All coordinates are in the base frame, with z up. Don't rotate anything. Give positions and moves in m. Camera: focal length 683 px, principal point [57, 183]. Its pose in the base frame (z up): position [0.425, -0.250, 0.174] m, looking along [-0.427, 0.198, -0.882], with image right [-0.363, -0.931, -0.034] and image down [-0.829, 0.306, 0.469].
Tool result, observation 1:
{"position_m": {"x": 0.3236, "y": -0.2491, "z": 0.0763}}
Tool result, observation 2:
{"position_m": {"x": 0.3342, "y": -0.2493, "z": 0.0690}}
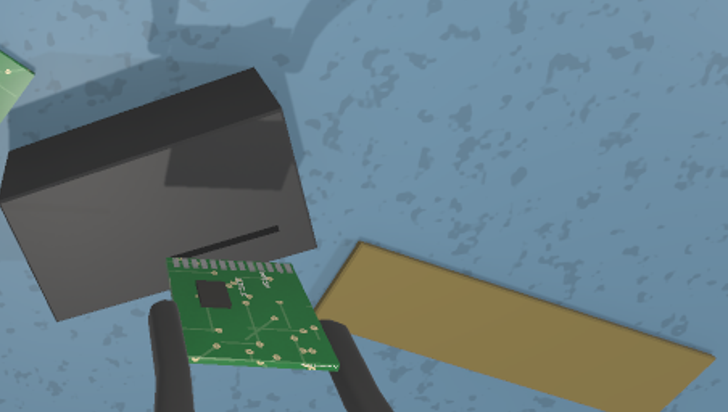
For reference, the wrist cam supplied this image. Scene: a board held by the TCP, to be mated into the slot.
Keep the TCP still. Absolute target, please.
{"x": 0.3342, "y": -0.2493, "z": 0.0690}
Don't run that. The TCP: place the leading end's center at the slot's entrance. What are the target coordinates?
{"x": 0.3255, "y": -0.2497, "z": 0.0492}
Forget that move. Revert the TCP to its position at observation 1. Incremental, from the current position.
{"x": -0.0106, "y": 0.0002, "z": 0.0073}
